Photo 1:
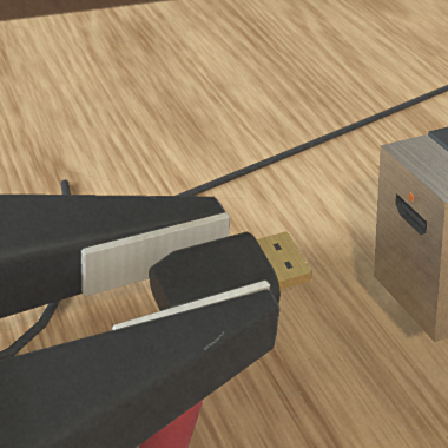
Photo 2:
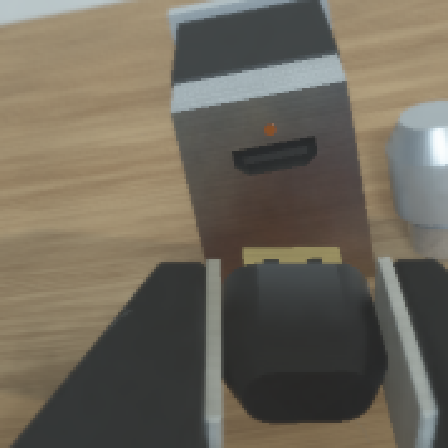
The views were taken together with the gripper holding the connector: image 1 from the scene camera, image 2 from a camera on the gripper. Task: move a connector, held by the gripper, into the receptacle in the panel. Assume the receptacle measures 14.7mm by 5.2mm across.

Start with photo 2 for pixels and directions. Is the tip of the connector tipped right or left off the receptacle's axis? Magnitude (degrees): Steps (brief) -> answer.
Tip at (290, 259)
30 mm back along its center line: (306, 384)
If it were straight, that would be at (306, 384)
The difference has a component of 0.0 px right
At about 8.3 px/mm, that's 0.0 / 8.3 = 0.0 mm
Its tail end leans asin(0.0 / 30) = 0° that way
Answer: 0°
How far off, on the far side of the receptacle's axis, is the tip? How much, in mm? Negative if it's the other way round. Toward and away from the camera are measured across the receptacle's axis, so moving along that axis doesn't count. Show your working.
Photo 2: tip at (290, 259), receptacle at (275, 157)
Photo 1: tip at (298, 258), receptacle at (410, 216)
Let g be the gap along the axis, d the offset away from photo 2's camera, and s the offset to the right in photo 2
s ≈ 0.1 mm
In photo 2 it looks 15.3 mm out along the axis: 0.42 g + 0.91 d = 15.3
In photo 1 it looks 27.4 mm out along the axis: 0.89 g + 0.29 d - 0.35 s = 27.4
Solving: g = 29.8 mm, d = 3.0 mm
Answer: +3.0
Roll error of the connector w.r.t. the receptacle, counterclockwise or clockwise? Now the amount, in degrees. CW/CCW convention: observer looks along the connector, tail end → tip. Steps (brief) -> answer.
Across its tip, its midline runs from (242, 259) to (337, 259)
Matched to the receptacle, that would run from (243, 267) to (337, 251)
So it's rolled about 11° clockwise
Answer: 11° clockwise
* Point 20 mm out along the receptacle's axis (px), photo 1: (337, 236)
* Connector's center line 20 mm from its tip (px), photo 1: (216, 281)
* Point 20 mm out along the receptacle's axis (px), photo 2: (283, 211)
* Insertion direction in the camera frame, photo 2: [0.00, -0.33, 0.94]
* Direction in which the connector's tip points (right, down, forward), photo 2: [0.00, -0.33, 0.94]
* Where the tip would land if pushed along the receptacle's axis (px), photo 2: (278, 172)
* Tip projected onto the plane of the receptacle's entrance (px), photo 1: (409, 226)
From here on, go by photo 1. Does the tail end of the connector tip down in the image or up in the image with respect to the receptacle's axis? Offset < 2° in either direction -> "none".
none
